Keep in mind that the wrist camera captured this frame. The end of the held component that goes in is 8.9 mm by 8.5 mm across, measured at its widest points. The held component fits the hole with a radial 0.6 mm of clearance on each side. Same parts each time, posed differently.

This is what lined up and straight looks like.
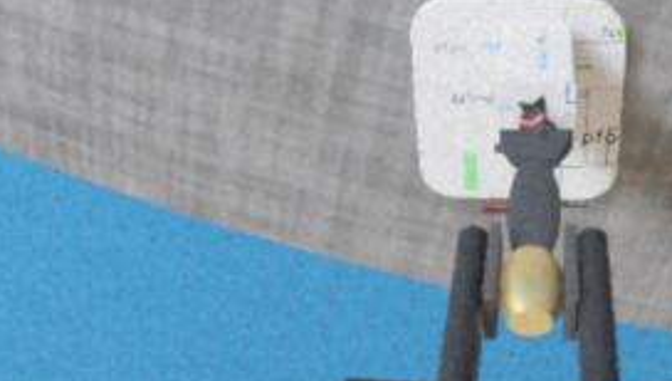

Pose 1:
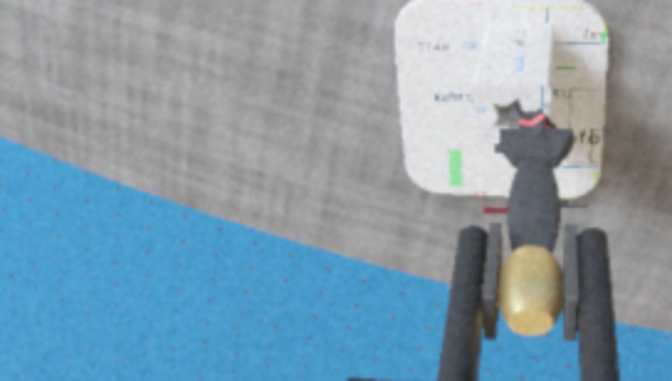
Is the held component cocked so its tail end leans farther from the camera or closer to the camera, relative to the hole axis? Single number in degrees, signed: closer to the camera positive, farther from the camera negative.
+1.3
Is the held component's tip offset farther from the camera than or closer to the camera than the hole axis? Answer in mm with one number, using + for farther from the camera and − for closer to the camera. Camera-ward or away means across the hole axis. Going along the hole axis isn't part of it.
-1
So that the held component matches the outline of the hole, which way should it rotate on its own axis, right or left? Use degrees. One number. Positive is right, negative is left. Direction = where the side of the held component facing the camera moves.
0.0
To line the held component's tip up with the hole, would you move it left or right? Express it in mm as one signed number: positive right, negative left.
-6
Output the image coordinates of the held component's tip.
[536, 114]
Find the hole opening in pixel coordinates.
[511, 116]

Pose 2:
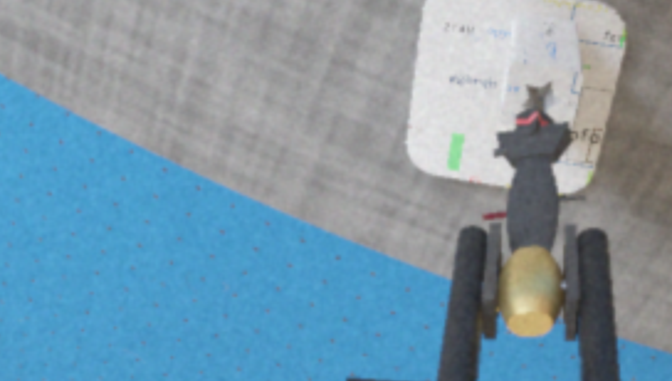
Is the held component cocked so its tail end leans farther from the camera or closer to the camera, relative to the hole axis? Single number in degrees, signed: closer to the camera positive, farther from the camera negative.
-3.0
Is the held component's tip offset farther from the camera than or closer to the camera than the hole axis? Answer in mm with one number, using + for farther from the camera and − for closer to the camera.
-2
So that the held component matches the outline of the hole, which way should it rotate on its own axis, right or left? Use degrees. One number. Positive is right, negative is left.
+20.5
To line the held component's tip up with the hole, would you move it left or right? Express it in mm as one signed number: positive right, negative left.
+2
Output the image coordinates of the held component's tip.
[534, 111]
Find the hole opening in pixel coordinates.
[541, 98]

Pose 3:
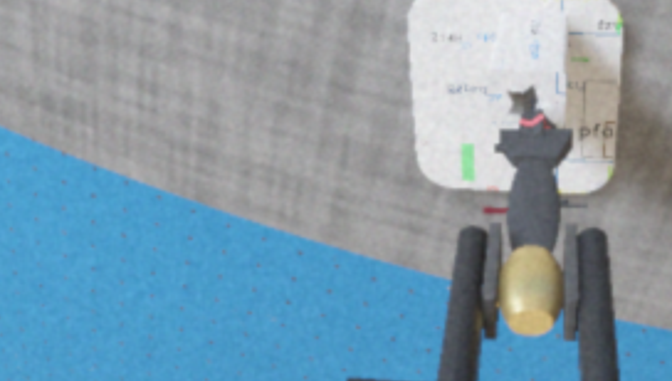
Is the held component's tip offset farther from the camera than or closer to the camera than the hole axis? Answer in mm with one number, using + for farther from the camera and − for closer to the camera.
+2
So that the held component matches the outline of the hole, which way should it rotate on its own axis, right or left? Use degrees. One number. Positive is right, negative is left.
0.0
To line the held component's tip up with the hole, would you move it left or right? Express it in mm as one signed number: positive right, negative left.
-3
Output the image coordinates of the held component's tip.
[536, 114]
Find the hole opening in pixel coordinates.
[526, 103]

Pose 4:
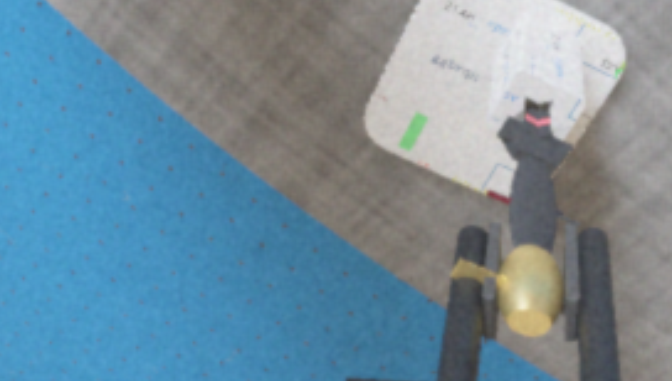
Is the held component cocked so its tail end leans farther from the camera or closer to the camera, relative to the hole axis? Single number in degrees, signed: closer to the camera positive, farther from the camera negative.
+0.1
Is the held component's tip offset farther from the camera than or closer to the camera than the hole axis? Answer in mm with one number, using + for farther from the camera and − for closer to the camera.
0
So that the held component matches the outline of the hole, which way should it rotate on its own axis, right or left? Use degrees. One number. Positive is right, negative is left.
0.0
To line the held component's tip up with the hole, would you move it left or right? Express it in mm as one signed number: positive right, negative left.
0
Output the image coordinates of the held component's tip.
[536, 115]
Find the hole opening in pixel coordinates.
[535, 114]

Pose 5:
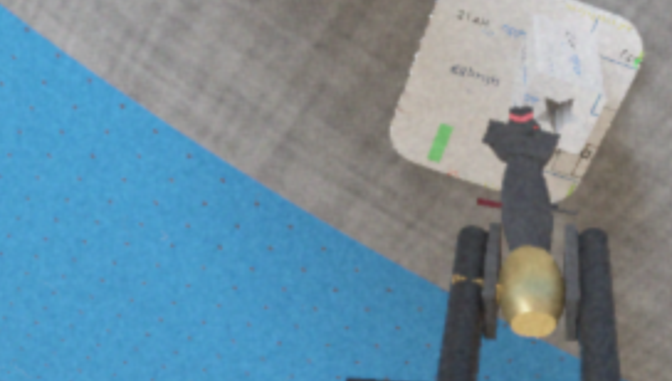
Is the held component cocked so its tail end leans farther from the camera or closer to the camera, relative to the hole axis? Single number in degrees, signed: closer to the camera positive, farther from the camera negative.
-0.9
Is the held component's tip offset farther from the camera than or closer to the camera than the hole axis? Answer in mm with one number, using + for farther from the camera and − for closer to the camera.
-1
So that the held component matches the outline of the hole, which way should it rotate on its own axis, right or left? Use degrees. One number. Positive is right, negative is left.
+6.3
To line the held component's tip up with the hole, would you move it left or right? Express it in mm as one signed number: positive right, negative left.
+9
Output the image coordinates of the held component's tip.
[521, 111]
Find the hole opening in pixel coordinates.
[558, 114]

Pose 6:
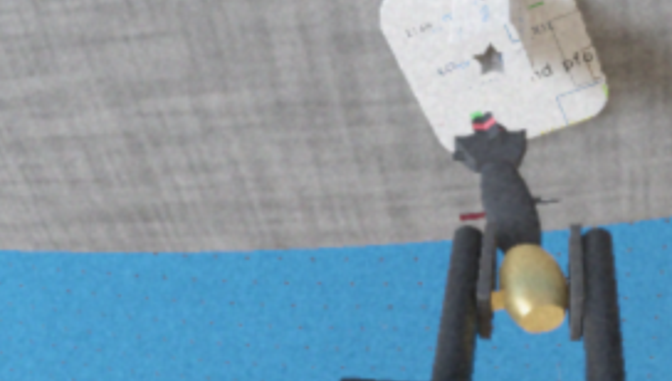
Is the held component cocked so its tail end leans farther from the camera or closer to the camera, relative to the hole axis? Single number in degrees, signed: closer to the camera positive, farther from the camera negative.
+4.1
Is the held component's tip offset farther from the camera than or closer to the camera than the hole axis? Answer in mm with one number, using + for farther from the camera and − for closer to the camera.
0
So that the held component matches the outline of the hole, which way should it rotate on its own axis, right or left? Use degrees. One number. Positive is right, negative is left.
-20.9
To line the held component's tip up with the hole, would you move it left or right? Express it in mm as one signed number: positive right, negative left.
+2
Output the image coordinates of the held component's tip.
[483, 119]
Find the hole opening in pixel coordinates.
[491, 60]
